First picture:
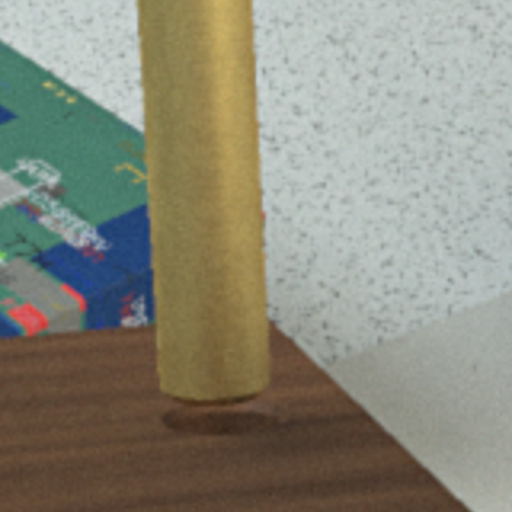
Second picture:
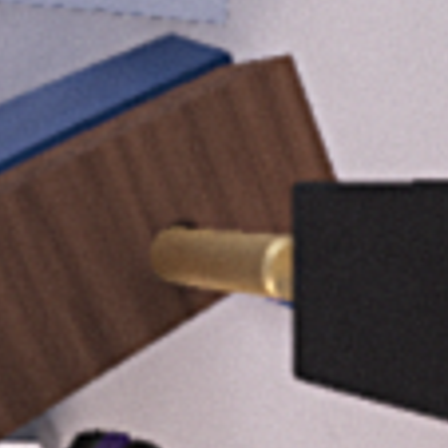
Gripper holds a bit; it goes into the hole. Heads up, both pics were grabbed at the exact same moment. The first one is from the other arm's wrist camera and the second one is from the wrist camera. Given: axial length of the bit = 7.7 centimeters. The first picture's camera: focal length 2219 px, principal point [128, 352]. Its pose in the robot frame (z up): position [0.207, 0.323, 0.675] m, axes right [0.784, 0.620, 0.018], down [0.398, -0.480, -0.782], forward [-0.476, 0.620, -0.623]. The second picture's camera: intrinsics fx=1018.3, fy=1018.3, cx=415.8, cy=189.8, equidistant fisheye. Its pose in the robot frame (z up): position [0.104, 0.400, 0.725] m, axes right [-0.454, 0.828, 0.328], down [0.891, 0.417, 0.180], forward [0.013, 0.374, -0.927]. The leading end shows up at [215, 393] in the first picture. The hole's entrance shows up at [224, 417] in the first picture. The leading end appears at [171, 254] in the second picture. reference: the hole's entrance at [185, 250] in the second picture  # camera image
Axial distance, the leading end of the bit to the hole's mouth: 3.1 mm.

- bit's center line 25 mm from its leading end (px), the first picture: [198, 69]
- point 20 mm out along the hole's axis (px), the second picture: [251, 256]
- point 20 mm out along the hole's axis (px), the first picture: [212, 166]
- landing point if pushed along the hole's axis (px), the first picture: [217, 432]
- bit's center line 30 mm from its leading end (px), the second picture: [273, 266]
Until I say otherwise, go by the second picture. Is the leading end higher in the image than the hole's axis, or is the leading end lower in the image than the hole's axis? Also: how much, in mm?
lower, 1.0 mm
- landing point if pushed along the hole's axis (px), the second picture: [162, 253]
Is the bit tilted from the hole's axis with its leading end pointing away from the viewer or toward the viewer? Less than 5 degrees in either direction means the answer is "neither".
neither
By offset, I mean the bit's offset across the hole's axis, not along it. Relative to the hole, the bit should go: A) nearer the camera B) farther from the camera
B
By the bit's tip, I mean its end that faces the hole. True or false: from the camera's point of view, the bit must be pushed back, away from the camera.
True
